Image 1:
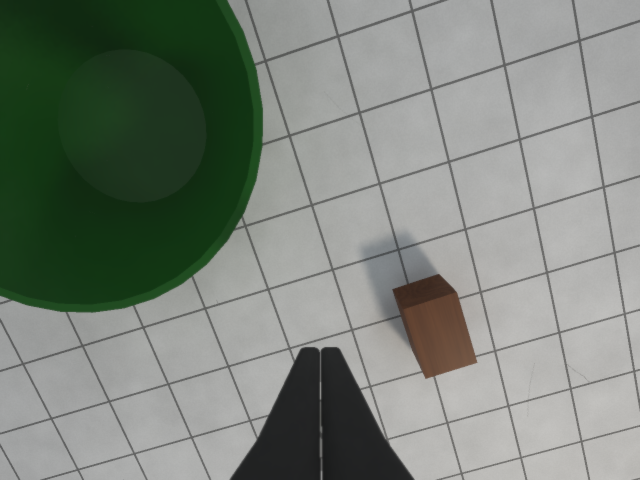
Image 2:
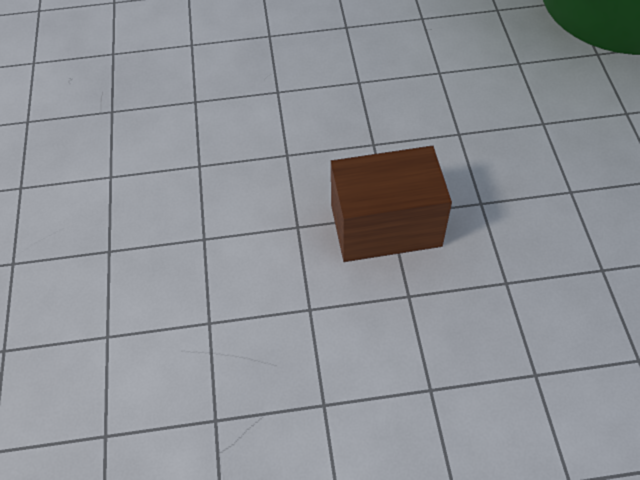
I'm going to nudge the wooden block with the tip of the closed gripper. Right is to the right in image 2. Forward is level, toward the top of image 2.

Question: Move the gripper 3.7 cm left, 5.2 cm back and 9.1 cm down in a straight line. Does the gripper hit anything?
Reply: Yes
